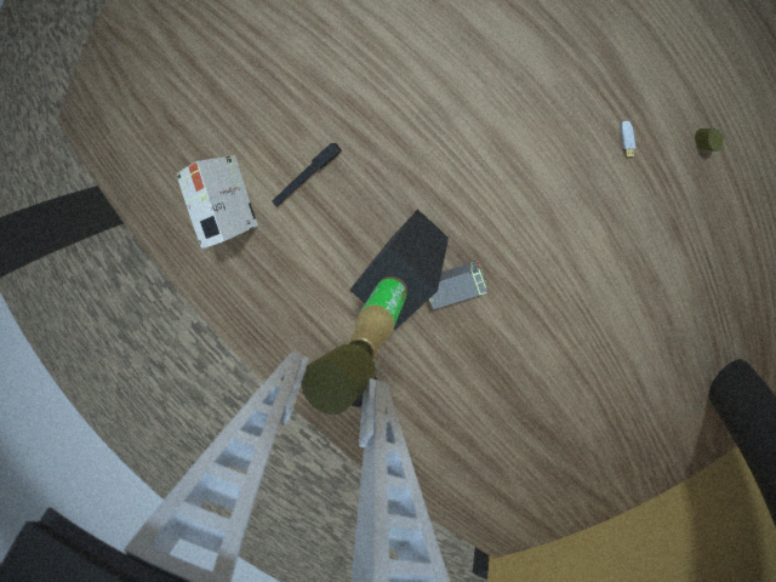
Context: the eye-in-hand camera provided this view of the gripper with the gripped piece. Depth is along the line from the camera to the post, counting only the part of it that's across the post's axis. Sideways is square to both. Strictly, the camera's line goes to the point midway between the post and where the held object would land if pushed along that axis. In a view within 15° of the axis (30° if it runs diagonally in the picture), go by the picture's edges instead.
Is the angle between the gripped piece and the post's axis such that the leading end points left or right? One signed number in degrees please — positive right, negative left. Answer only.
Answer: +12
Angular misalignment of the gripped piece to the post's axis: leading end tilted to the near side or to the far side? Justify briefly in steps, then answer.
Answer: Leading end at (351, 368)
20 mm back along its center line: (329, 385)
If it were straight, that would be at (334, 400)
The difference has a component of 8.7 px to the near side
At about 1.98 px/mm, that's 8.7 / 1.98 = 4.4 mm
Its tail end leans asin(4.4 / 20) = 13° that way, so its leading end points to the far side
Answer: far side
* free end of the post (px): (360, 351)
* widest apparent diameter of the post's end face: 31 px
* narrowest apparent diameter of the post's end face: 24 px
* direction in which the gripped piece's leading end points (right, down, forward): [0.32, -0.13, 0.94]
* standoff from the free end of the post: 10.8 mm
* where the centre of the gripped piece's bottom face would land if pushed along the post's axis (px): (359, 353)
